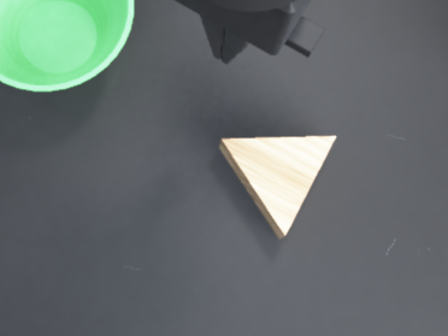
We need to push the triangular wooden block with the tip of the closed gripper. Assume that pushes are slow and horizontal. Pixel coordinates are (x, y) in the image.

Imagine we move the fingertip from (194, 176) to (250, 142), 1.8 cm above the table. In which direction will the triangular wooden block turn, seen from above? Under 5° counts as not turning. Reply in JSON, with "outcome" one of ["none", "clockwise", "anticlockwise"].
{"outcome": "clockwise"}
